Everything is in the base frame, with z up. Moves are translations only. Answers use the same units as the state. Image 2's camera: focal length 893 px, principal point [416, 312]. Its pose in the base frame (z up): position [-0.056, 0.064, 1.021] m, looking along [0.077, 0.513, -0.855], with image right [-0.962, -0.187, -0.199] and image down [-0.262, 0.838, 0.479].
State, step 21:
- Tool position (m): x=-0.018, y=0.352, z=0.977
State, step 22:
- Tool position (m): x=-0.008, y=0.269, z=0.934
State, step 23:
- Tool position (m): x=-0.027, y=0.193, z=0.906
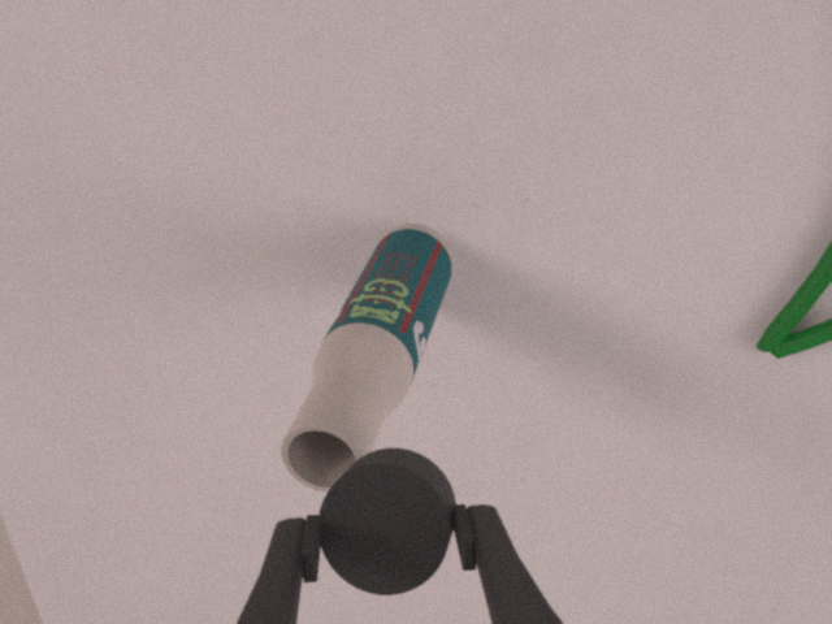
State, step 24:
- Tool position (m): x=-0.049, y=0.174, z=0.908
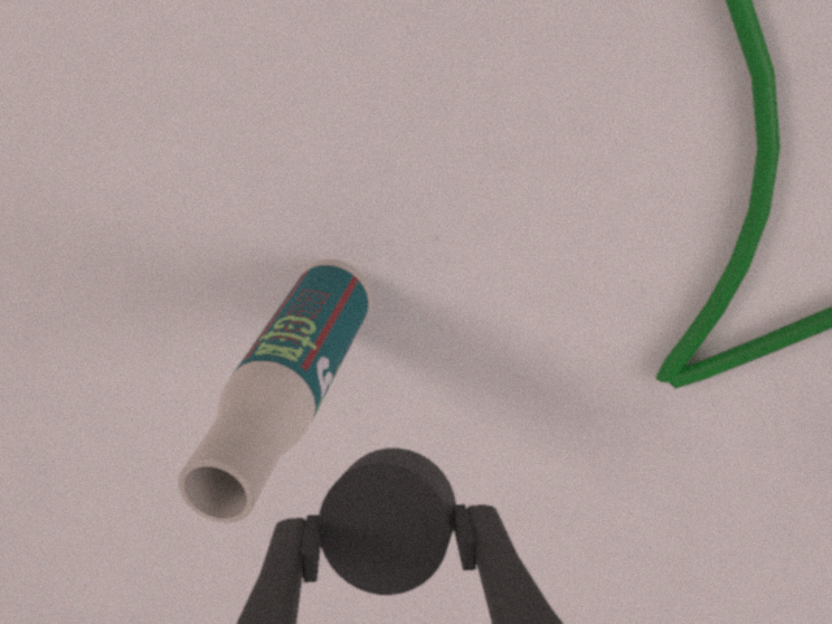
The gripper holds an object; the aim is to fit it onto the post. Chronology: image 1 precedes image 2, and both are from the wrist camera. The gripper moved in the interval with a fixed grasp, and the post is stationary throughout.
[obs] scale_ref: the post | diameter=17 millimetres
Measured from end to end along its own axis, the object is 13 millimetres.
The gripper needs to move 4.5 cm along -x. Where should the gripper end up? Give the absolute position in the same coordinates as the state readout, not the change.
x=-0.094, y=0.174, z=0.908
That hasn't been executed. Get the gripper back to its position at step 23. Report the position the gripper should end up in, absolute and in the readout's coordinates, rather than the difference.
x=-0.027, y=0.193, z=0.906
